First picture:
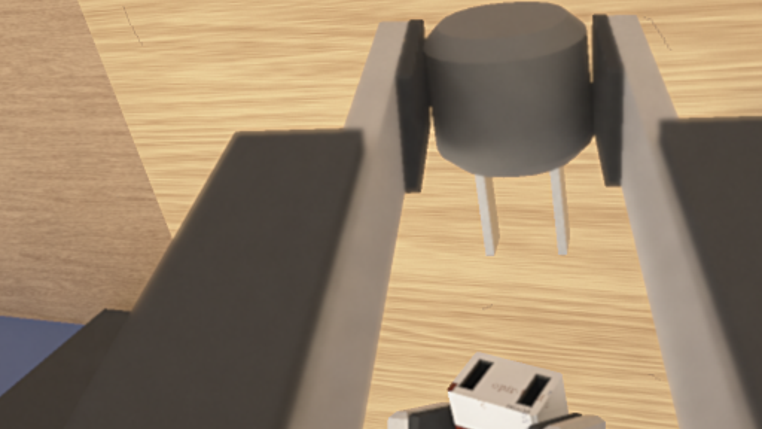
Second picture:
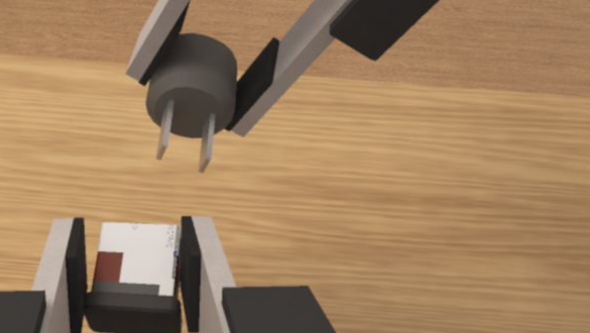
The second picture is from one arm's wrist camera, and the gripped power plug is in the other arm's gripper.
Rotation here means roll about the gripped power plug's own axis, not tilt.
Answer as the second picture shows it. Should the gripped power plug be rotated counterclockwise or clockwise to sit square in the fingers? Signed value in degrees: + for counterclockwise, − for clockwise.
-9
